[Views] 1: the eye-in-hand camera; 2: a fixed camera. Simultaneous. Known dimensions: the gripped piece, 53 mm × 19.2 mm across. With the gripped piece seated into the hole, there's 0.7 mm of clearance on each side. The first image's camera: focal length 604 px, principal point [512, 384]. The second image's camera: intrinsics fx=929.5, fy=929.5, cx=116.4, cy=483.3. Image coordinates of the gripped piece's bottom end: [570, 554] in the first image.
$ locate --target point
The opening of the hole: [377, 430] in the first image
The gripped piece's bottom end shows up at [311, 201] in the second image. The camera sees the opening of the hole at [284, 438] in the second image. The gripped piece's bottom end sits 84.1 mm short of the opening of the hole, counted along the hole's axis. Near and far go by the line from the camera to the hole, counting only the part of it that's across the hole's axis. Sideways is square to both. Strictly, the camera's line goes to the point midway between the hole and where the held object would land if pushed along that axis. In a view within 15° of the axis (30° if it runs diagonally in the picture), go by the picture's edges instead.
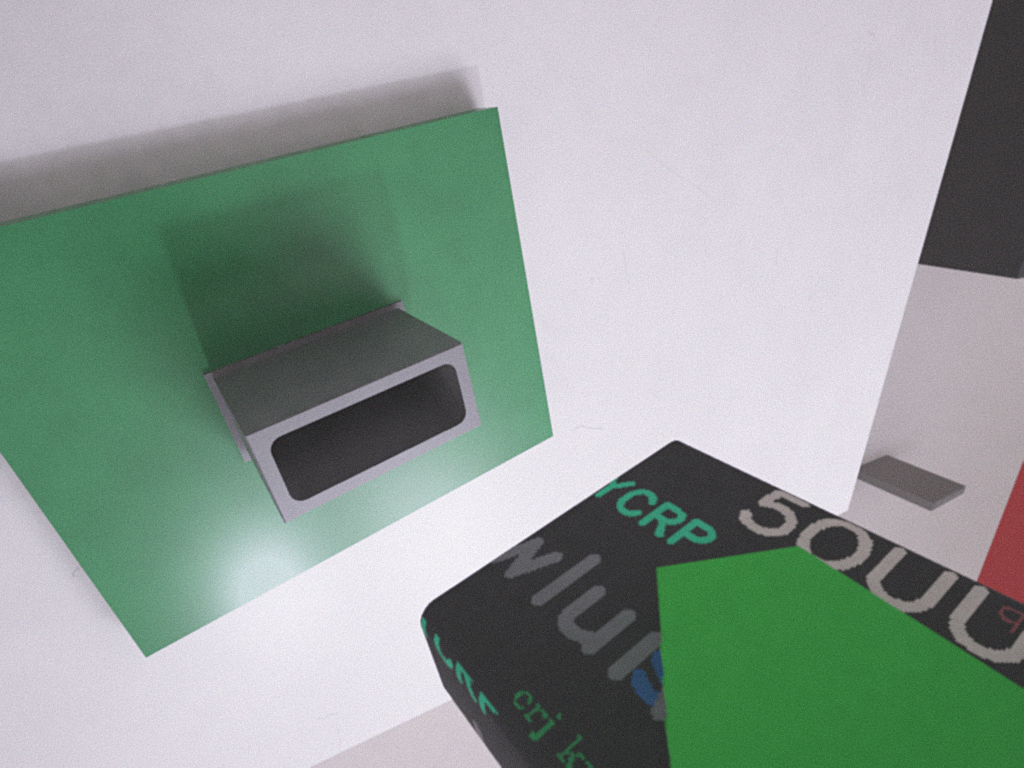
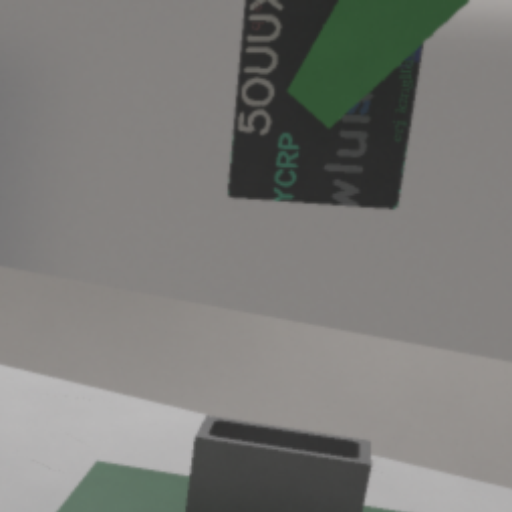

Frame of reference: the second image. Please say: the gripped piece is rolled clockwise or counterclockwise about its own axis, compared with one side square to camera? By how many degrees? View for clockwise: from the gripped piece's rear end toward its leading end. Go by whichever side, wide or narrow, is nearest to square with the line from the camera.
Clockwise, 2°
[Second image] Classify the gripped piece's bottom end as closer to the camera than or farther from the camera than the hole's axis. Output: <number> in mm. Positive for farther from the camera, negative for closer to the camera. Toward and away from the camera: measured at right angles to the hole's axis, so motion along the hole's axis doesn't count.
-12.0
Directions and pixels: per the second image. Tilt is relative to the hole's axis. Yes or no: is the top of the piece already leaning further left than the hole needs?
yes
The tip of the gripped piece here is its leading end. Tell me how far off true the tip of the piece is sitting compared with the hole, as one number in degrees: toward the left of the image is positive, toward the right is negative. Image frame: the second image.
-2°
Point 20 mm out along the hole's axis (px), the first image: [407, 459]
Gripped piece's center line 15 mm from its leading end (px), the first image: [639, 608]
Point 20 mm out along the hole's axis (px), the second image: [293, 386]
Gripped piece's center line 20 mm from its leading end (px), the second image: [319, 135]
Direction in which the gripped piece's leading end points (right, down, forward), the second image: [-0.05, 0.93, 0.36]
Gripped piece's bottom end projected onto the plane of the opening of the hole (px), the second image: [272, 447]
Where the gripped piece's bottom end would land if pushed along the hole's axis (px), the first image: [375, 387]
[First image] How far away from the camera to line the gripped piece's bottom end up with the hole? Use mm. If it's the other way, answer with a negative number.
9.6
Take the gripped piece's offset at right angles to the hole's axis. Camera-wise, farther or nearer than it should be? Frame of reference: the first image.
Nearer
